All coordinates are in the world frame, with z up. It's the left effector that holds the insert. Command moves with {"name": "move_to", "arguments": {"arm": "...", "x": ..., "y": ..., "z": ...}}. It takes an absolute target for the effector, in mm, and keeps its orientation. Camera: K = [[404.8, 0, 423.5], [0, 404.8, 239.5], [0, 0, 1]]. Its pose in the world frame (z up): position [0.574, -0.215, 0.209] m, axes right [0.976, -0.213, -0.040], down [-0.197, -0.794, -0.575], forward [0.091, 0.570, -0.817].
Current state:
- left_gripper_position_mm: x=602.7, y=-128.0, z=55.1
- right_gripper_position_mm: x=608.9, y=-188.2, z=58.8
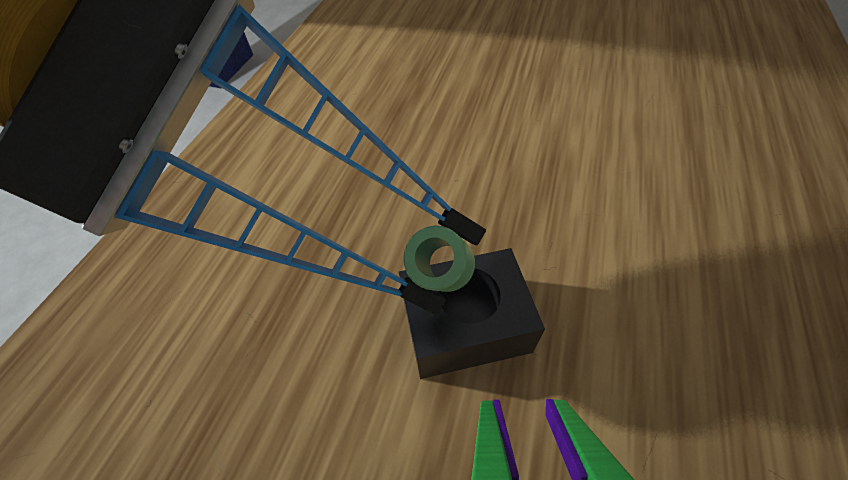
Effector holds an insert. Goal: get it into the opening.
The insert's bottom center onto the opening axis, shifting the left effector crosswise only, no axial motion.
{"name": "move_to", "arguments": {"arm": "left", "x": 611.3, "y": -138.5, "z": 55.1}}
